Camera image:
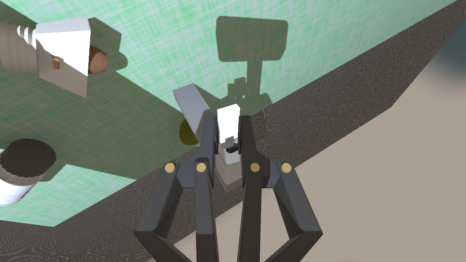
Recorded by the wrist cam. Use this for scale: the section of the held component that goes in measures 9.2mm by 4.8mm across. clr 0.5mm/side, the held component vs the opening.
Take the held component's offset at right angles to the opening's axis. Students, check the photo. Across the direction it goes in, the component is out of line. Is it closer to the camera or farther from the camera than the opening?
Closer

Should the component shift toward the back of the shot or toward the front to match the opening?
Toward the back

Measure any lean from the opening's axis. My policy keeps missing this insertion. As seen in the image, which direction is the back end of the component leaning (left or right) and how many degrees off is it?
Right, 3 degrees

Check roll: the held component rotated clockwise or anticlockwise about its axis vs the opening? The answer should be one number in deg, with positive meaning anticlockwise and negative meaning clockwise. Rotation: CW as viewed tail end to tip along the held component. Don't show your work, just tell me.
-1

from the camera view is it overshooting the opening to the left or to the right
to the left

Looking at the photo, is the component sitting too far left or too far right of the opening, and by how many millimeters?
Too far left, 4 mm

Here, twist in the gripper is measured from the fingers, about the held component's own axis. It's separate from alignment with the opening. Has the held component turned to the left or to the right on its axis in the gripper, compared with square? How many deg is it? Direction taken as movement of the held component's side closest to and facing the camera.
28° right

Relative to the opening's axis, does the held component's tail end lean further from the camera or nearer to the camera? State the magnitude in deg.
9° further

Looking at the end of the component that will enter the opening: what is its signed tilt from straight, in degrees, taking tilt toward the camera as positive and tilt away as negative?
9°

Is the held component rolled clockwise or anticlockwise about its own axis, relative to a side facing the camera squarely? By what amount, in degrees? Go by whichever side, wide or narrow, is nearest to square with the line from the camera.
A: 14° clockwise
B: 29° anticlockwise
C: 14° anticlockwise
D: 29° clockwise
B

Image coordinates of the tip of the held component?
[227, 145]

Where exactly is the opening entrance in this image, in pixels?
[233, 147]

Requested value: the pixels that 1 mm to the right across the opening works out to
1.4

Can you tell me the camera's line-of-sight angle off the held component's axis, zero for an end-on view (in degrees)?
41

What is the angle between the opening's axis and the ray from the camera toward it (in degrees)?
31

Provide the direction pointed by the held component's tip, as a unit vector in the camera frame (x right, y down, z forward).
[-0.02, 0.72, 0.69]

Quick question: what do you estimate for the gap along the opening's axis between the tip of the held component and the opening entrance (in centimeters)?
0.6

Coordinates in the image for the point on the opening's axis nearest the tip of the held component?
[233, 142]

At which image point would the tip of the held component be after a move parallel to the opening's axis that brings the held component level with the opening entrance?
[227, 149]

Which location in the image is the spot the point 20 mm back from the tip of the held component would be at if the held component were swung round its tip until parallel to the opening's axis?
[226, 127]
